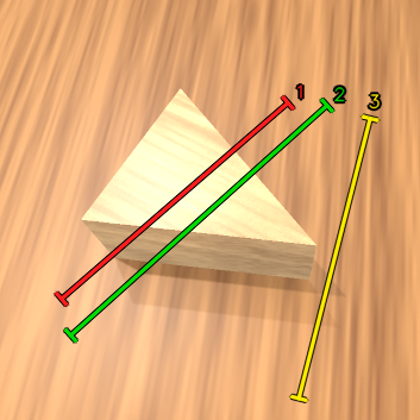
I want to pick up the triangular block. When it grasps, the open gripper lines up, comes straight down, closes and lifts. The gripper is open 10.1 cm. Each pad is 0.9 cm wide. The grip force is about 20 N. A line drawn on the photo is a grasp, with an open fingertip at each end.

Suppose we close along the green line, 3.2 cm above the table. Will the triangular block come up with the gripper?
Yes
